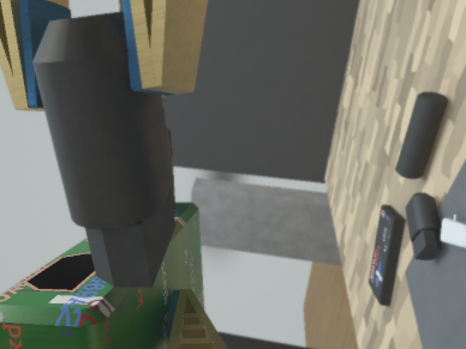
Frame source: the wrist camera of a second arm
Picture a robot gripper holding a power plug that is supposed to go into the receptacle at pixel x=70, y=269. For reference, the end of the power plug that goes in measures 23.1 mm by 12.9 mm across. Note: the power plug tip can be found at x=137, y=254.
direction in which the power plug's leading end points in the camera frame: [0.13, 0.93, 0.34]
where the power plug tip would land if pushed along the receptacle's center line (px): x=139, y=281
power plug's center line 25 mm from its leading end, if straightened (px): x=129, y=141
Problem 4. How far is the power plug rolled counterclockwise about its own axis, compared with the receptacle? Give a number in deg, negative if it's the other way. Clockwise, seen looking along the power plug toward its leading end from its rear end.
1.0
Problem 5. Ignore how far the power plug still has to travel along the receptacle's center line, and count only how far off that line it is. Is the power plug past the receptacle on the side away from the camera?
No
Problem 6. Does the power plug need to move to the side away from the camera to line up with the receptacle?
Yes
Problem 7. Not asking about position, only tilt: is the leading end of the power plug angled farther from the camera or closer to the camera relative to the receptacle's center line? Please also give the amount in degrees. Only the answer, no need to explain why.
13.5 degrees farther
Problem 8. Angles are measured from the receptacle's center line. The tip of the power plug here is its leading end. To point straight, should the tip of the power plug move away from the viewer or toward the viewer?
toward
